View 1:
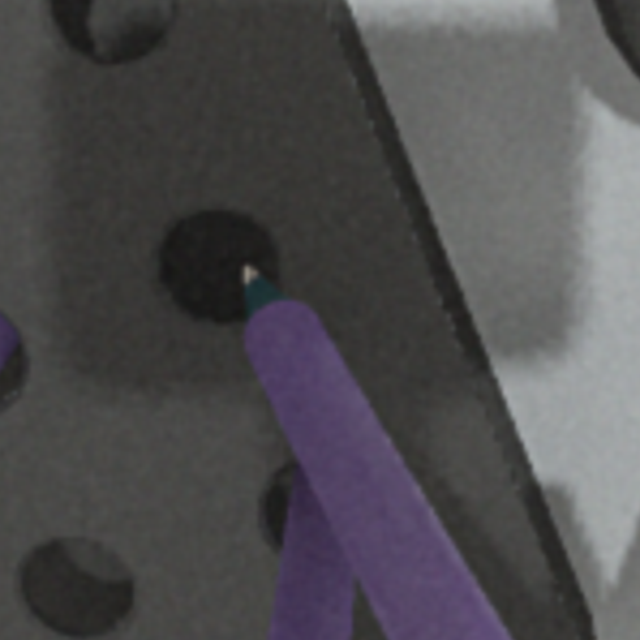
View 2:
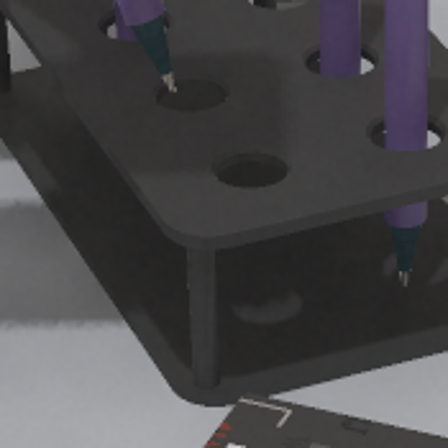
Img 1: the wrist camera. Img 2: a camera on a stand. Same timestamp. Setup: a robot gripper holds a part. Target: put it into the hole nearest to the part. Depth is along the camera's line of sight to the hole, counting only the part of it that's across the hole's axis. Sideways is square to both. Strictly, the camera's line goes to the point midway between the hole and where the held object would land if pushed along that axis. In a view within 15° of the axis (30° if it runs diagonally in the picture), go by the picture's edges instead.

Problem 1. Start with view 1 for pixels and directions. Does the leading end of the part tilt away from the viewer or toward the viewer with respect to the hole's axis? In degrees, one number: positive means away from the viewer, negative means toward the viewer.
-3

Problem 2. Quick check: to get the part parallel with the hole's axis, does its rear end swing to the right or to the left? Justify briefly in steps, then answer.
Leading end at [247, 270]
50 mm back along its center line: [386, 527]
If it were straight, that would be at [189, 443]
The difference has a component of 217.4 px to the right
At about 12.54 px/mm, that's 217.4 / 12.54 = 17.3 mm
Its rear end leans asin(17.3 / 50) = 20° that way, so its leading end points to the left
=> left

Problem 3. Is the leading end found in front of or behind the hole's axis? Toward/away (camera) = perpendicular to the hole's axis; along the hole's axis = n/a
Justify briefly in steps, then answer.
View 1: leading end at [247, 270], hole at [217, 270]
View 2: leading end at [173, 91], hole at [191, 91]
Let g be the gap along the axis, d the offset away from view 1's camera, and s the offset to the right in view 1
s ≈ 3.1 mm
In view 1 it looks -1.3 mm out along the axis: 0.3 g + 0.95 d - 0.03 s = -1.3
In view 2 it looks 0.2 mm out along the axis: 0.88 g + 0.44 d + 0.18 s = 0.2
Solving: g = 0.3 mm, d = -1.4 mm
=> in front

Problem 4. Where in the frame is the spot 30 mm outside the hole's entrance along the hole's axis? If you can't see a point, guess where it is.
[180, 361]

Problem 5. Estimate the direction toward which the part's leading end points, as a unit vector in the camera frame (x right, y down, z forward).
[-0.31, -0.23, 0.92]

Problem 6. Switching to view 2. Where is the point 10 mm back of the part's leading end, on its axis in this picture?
[155, 43]

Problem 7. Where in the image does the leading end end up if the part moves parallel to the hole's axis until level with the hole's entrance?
[173, 93]

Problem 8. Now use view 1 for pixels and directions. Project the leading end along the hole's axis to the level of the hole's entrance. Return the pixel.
[248, 269]

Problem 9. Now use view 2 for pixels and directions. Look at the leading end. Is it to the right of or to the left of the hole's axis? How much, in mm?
3.4 mm left

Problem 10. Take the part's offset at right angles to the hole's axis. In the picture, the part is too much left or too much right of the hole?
Too much left
